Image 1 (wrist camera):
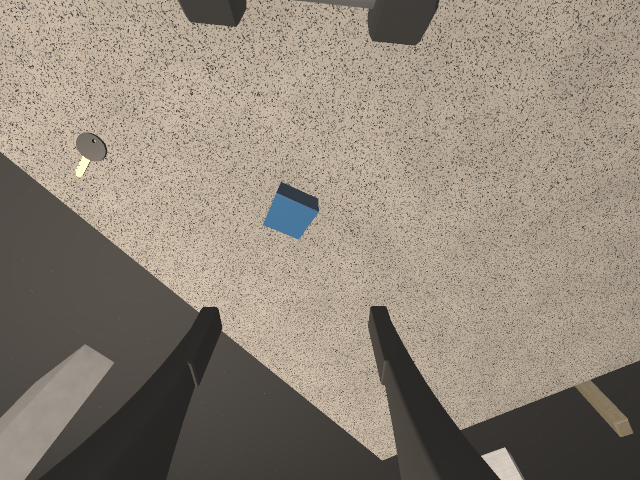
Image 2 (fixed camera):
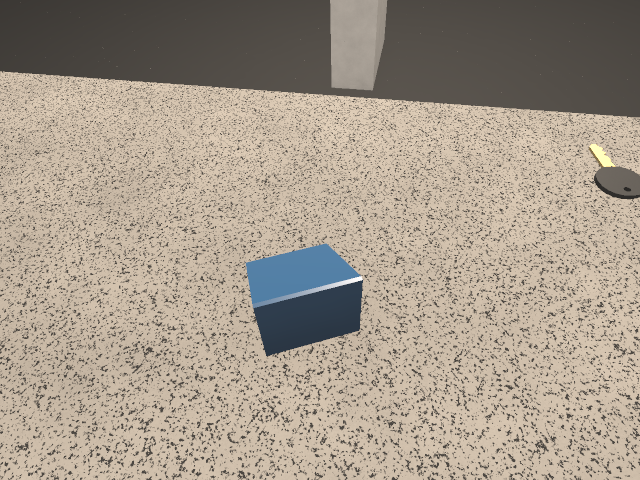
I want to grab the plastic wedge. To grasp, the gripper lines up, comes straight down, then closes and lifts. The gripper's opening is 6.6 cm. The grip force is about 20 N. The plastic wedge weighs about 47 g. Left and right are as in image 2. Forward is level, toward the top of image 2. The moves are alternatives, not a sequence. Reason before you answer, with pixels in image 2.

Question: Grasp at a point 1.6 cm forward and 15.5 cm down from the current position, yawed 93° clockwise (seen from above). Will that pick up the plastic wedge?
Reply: Open fingertips: (249, 223) and (349, 323)
Their height above the table: 4.3 cm
Way in: clear.
Between the pads: nothing. They close 0.4 cm short of it.
Answer: No

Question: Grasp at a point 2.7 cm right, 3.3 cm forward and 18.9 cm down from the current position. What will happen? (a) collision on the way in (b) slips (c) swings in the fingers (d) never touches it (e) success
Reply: Open fingertips: (306, 322) and (404, 246)
Their height above the table: 0.9 cm
Way in: a finger hits the plastic wedge at (310, 293).
Answer: a
